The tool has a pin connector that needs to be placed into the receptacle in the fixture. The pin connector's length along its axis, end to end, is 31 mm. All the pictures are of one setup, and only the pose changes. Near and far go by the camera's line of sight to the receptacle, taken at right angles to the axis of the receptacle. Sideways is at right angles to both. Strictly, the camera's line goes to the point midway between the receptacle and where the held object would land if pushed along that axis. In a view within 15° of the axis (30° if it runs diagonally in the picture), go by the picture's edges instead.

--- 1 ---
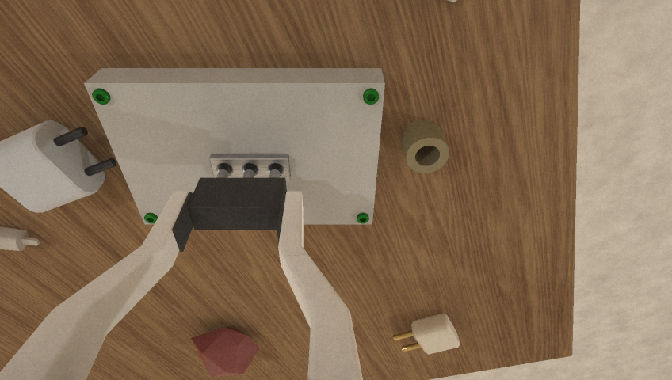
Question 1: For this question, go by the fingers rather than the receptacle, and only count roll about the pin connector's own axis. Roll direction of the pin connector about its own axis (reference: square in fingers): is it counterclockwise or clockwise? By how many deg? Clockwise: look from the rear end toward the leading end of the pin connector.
0°
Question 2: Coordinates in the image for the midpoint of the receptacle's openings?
(250, 169)
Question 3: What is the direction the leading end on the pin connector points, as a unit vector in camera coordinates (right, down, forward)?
[0.00, -0.63, 0.77]
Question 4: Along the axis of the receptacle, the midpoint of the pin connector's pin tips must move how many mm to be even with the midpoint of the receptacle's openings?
2.9 mm

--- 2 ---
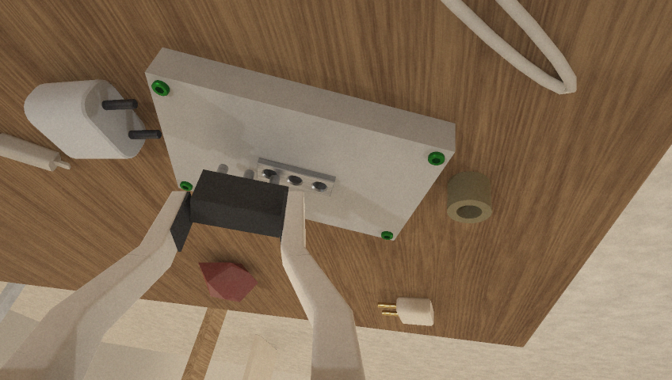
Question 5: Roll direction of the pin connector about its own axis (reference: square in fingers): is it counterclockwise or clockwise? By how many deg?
clockwise, 15°
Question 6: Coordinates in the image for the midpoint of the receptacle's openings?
(294, 180)
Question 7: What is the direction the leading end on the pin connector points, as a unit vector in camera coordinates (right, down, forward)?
[0.00, -0.63, 0.77]
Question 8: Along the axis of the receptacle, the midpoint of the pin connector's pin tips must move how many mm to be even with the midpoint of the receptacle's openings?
2.1 mm

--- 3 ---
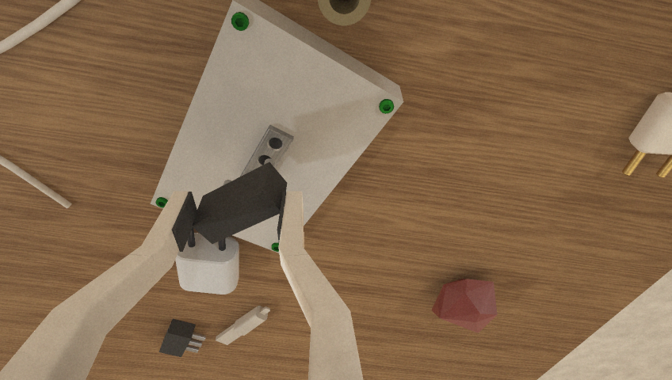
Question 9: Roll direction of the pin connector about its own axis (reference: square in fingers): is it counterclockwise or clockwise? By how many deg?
counterclockwise, 30°
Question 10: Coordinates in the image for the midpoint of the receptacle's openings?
(264, 161)
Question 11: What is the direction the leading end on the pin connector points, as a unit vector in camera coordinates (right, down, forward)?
[0.00, -0.63, 0.77]
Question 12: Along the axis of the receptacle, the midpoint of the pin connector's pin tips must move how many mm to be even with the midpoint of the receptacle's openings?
12.3 mm

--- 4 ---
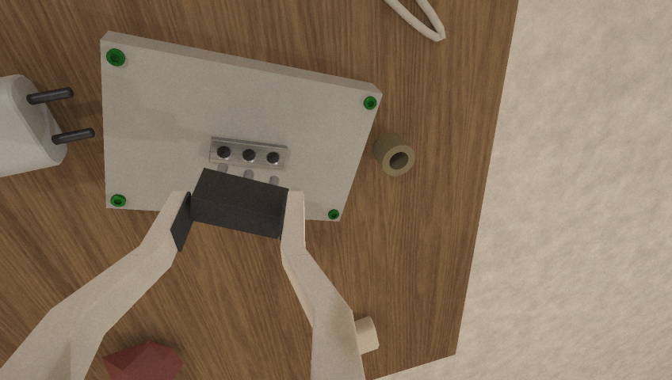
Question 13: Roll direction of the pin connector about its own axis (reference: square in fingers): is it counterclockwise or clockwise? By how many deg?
clockwise, 18°
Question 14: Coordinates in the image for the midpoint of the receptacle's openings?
(249, 155)
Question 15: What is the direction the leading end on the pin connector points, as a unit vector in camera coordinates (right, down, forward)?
[0.00, -0.63, 0.77]
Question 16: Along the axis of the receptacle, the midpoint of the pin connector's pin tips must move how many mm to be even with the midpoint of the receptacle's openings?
13.4 mm

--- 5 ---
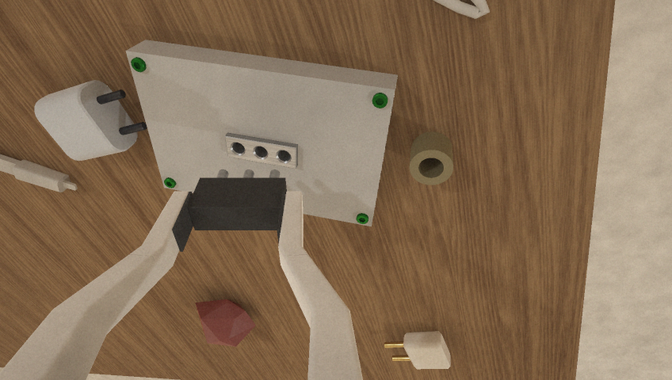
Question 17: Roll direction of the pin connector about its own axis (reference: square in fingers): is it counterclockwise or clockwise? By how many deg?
0°
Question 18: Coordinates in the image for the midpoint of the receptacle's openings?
(260, 152)
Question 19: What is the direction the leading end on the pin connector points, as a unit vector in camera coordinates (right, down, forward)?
[0.00, -0.63, 0.77]
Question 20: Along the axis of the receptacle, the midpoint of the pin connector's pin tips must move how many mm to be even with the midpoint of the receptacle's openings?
17.1 mm

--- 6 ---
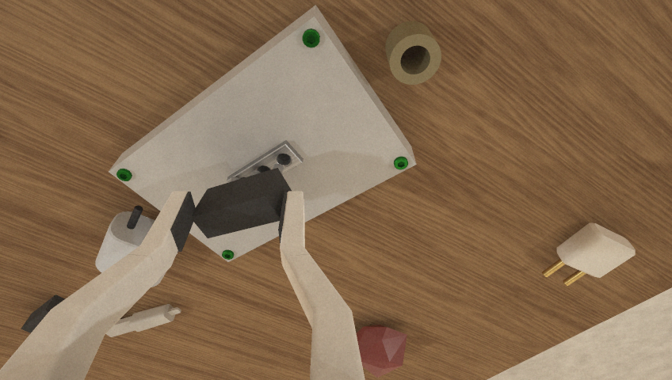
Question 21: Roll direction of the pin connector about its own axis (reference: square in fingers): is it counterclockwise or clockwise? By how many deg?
counterclockwise, 24°
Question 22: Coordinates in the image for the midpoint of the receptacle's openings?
(263, 172)
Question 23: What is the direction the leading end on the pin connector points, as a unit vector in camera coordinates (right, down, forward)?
[0.14, -0.62, 0.78]
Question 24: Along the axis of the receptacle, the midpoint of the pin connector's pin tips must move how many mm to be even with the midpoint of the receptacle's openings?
2.1 mm
